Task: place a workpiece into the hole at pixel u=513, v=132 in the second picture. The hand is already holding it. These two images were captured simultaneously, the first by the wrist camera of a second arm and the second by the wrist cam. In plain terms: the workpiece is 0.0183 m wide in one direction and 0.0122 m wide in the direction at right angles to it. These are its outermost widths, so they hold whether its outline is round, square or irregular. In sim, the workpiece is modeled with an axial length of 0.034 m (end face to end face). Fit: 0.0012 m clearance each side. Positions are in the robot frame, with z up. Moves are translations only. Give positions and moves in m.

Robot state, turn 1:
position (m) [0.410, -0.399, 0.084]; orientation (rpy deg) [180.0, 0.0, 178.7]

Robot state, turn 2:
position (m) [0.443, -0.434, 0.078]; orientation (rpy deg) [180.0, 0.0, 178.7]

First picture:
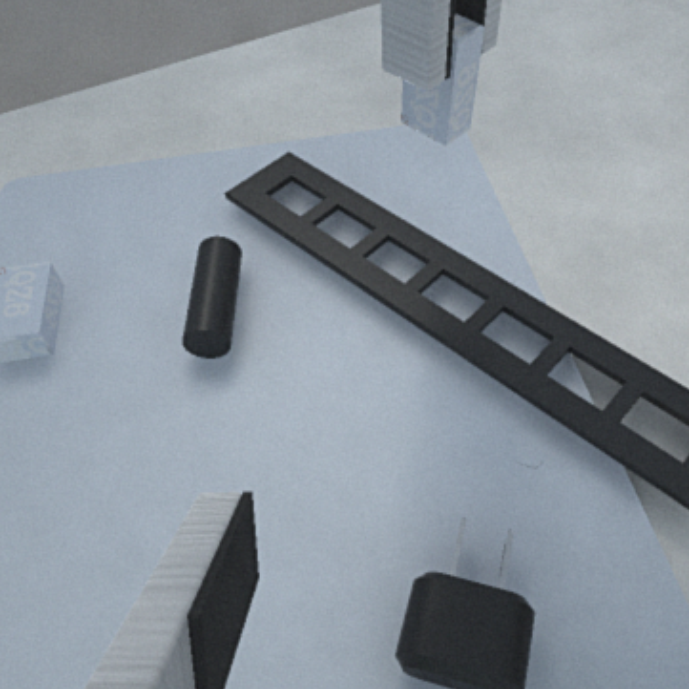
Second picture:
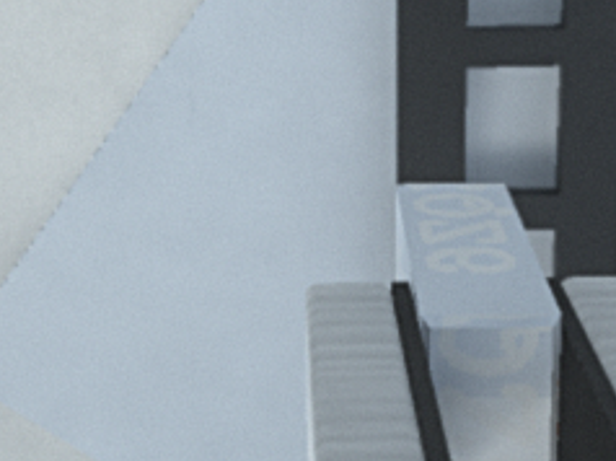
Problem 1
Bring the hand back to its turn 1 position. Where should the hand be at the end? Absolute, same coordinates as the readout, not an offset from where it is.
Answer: [0.410, -0.399, 0.084]
